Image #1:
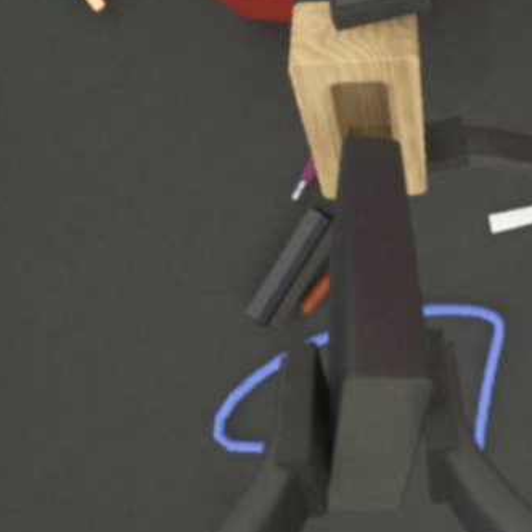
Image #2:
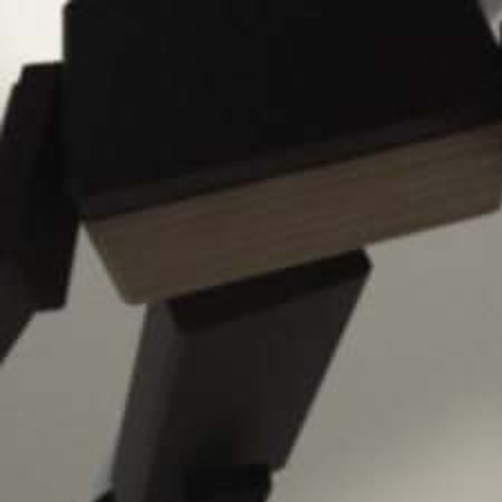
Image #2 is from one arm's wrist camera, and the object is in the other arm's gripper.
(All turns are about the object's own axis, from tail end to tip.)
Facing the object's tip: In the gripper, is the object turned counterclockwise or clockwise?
Counterclockwise
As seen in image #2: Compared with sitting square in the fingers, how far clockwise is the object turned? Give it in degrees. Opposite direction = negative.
-14
